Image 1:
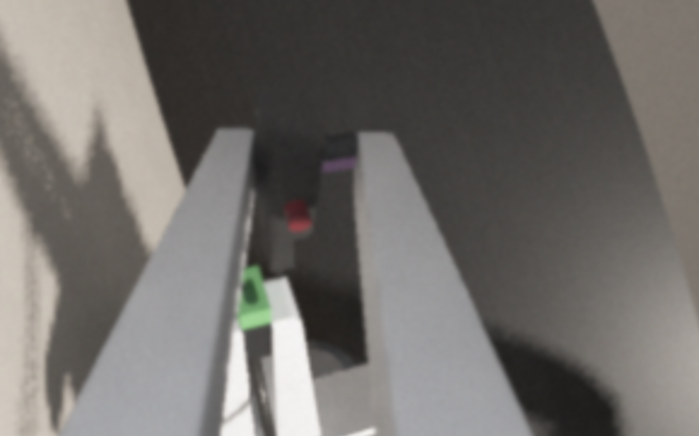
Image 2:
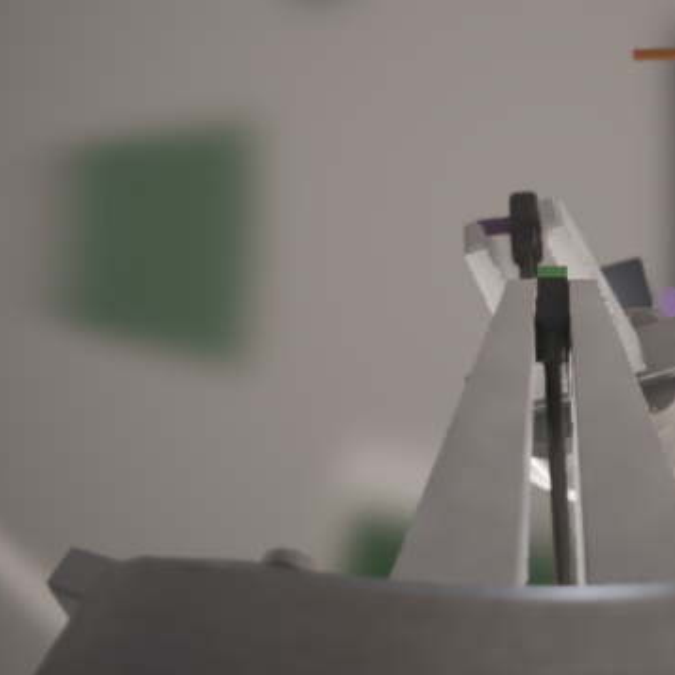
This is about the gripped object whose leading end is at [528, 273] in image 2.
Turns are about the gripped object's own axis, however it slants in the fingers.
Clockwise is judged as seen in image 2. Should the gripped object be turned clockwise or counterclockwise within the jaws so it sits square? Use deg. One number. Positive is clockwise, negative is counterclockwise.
-15.2

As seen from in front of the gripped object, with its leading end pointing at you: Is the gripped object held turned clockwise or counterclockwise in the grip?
Clockwise

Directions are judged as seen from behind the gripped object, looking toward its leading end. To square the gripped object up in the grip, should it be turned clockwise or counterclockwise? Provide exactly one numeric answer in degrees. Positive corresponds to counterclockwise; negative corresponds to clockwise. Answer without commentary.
-15.2

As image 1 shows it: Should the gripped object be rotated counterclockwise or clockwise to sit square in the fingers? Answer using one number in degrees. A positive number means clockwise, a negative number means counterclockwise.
15.2
